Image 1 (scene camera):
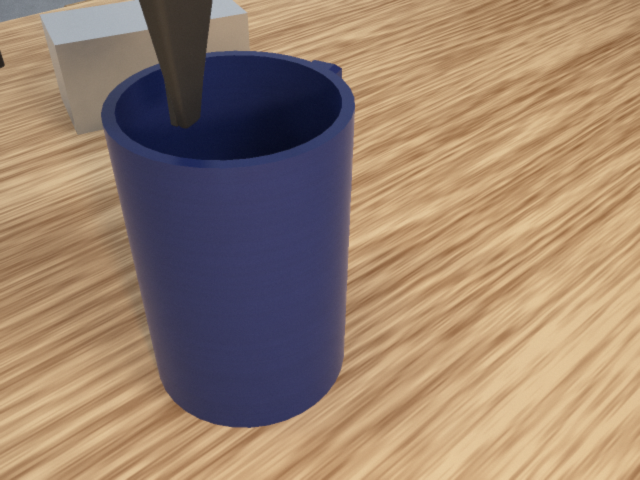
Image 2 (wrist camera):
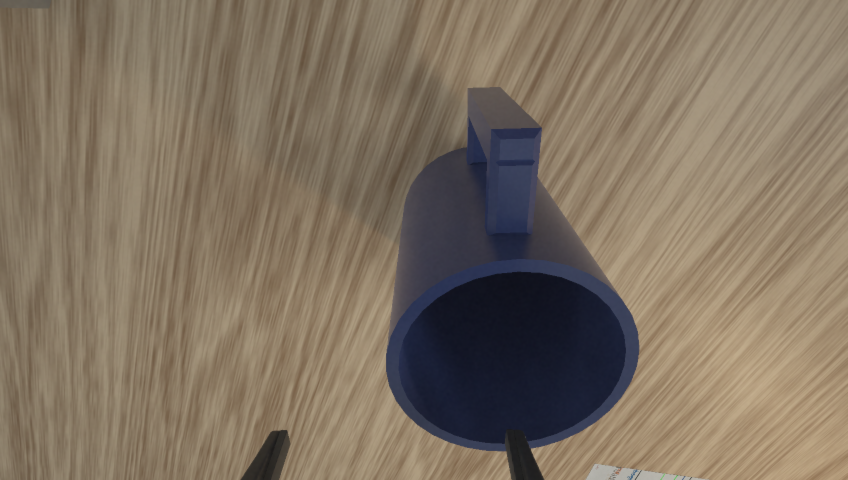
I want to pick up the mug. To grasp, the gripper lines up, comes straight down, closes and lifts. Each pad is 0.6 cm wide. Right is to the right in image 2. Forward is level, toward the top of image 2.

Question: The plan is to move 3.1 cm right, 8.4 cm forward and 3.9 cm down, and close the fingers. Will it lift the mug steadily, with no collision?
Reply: Yes

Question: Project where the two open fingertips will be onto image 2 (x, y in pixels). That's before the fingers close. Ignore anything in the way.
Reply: (396, 110) and (620, 107)
